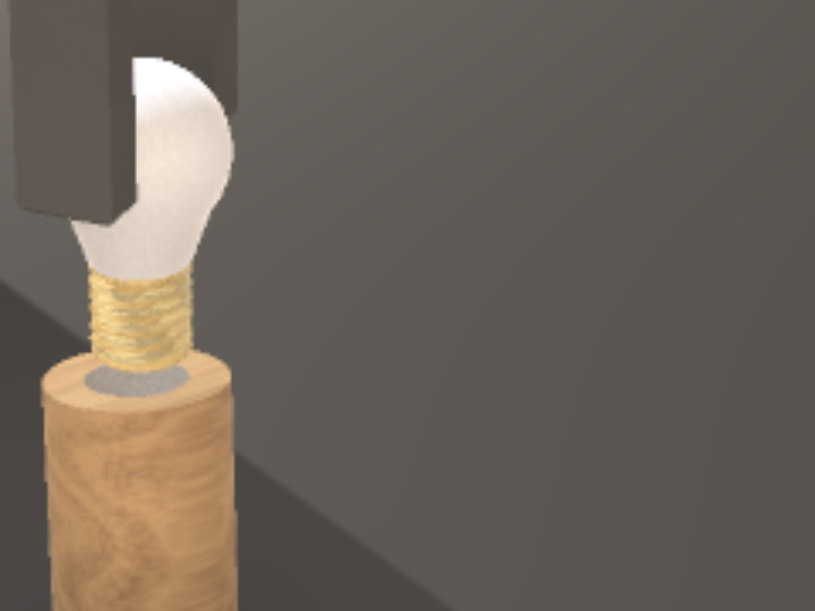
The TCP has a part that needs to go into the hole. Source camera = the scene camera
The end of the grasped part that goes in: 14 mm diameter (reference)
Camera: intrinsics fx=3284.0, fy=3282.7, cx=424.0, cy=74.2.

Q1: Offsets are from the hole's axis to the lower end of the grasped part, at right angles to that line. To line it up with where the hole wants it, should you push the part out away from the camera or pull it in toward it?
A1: Push out
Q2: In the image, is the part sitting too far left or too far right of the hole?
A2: Right
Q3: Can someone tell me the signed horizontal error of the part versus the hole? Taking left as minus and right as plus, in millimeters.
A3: +0.9 mm
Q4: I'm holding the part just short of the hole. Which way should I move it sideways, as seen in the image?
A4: Left.
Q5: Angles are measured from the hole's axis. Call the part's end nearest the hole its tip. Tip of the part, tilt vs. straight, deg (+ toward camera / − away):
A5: -8°
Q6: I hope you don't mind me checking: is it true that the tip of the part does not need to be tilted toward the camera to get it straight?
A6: No
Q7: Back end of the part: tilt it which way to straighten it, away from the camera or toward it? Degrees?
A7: Away from the camera, 8°
